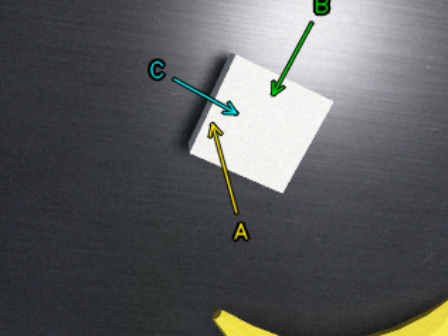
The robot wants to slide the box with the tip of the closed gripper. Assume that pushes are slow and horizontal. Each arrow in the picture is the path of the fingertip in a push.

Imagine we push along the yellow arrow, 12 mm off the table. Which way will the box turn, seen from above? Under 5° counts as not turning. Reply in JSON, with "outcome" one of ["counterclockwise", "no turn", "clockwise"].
{"outcome": "clockwise"}
